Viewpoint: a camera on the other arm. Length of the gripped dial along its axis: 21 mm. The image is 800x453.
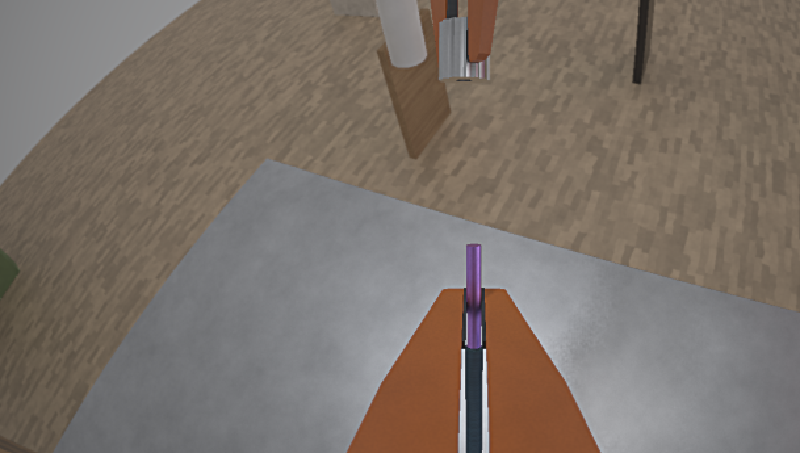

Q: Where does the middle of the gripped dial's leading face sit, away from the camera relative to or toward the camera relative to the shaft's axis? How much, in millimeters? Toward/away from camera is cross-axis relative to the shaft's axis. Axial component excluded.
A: Can't tell exactly from this view: somewhere between 6.0 mm toward and 4.0 mm away. A closer look or another angle would help.
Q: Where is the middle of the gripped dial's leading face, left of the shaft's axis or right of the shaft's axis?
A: Left
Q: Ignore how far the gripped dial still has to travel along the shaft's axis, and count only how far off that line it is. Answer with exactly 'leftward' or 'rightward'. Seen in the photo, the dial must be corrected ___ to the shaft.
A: rightward
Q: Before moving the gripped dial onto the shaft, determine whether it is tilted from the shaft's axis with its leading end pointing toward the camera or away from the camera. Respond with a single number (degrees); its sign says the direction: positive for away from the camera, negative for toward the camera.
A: 0
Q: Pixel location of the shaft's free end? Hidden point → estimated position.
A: [474, 245]
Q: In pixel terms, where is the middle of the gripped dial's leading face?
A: [463, 80]
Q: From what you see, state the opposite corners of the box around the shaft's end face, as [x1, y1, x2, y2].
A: [466, 243, 481, 246]
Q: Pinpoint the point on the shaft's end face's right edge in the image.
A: [481, 245]
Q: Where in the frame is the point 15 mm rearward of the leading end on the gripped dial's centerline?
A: [464, 39]
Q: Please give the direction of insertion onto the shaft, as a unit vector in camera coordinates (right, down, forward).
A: [0.00, 1.00, 0.08]
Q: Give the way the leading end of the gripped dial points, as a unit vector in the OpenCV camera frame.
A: [0.00, 1.00, 0.08]
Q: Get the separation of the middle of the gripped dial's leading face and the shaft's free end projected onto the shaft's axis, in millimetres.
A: 58.9 mm
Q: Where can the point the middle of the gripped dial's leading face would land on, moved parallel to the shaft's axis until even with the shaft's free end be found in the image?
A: [464, 244]
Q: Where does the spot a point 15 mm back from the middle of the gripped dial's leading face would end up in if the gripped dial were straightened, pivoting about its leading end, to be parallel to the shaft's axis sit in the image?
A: [464, 39]
